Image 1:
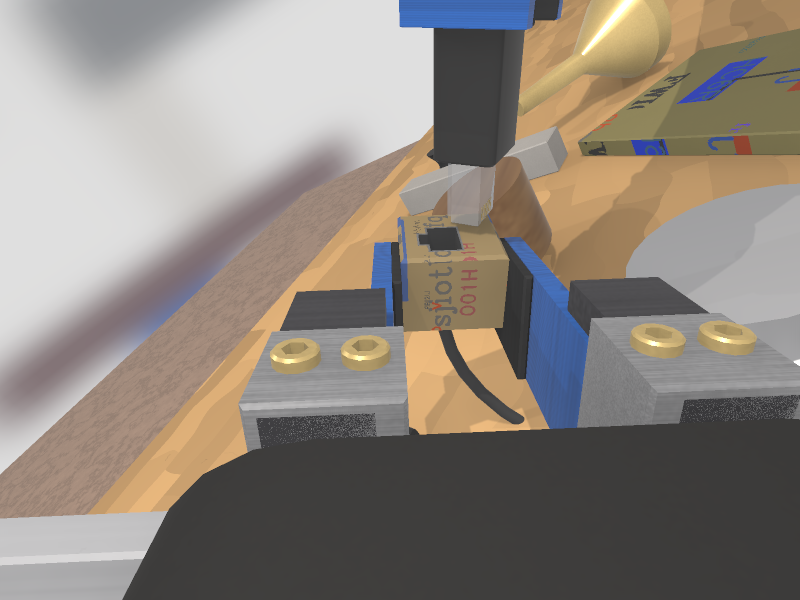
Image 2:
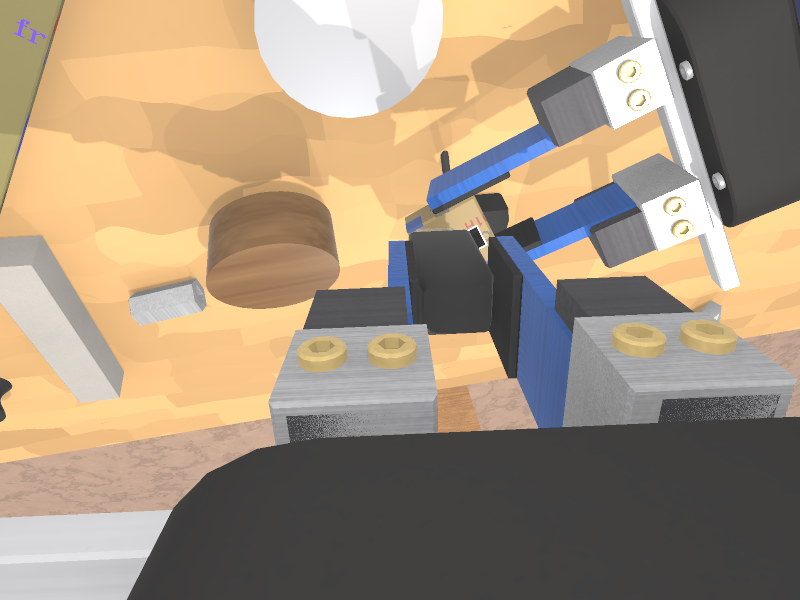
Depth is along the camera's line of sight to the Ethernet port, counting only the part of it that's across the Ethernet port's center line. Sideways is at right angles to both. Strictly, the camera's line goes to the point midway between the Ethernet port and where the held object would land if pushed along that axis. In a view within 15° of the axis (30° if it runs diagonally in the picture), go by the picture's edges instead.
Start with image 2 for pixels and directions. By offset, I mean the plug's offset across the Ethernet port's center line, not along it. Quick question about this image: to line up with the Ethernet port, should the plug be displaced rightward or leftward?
It should be displaced rightward.

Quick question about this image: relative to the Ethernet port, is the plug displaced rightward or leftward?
It's displaced leftward.

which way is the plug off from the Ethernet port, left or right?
left

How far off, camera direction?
6.6 mm too close to the camera.

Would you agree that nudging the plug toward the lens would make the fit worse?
Yes

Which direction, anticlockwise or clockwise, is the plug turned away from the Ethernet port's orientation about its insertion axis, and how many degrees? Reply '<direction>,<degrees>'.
clockwise,27
